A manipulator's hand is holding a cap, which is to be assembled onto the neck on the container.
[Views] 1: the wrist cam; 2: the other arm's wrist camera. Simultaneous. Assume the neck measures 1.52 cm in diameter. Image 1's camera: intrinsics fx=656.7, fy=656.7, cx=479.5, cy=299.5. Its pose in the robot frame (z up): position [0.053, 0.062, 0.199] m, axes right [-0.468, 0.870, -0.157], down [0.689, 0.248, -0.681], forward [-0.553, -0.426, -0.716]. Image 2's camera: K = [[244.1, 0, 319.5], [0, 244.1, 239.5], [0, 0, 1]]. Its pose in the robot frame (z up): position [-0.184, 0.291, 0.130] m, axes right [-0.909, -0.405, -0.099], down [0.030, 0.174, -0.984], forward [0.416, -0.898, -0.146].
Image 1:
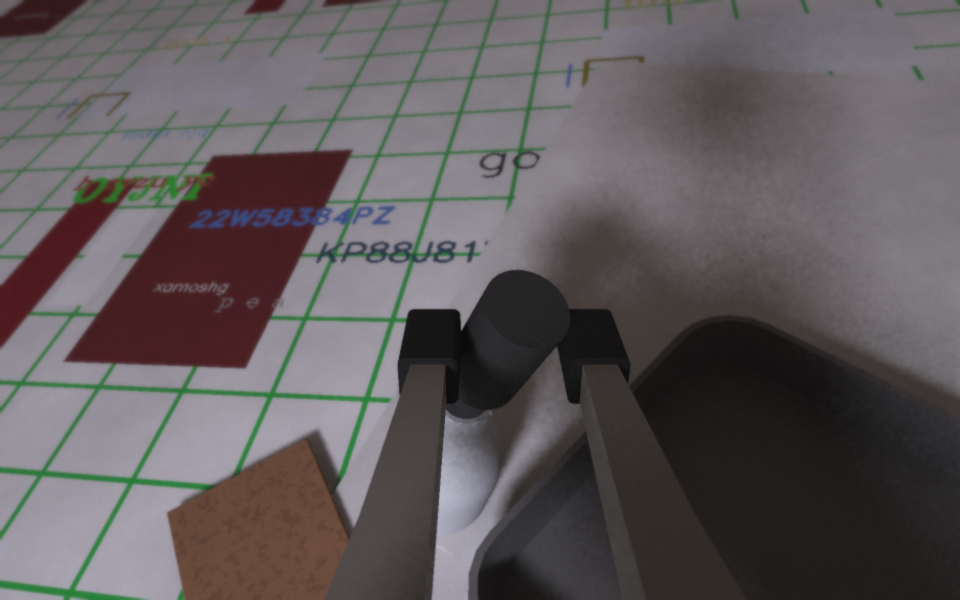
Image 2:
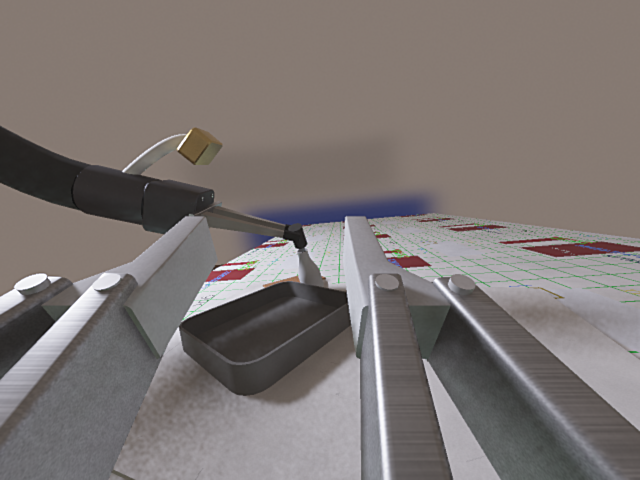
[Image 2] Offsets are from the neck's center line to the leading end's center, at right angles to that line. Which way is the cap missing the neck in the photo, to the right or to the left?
It's missing it to the right.

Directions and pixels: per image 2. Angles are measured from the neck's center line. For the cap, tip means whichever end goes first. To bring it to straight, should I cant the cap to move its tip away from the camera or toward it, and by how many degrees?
Tip toward the camera, 9°

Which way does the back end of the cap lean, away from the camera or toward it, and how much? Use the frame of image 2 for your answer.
Toward the camera, 9 degrees.
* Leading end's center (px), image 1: (481, 373)
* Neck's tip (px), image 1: (465, 395)
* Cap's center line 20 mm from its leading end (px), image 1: (510, 332)
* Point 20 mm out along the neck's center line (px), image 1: (476, 356)
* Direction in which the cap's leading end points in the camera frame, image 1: [-0.31, 0.52, 0.80]
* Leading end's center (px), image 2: (301, 245)
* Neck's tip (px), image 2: (301, 250)
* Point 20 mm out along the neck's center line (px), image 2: (298, 237)
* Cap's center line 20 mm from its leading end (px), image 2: (297, 233)
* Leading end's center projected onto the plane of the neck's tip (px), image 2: (302, 250)
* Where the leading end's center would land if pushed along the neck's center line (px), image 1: (475, 391)

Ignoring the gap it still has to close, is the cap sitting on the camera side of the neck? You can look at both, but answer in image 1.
No
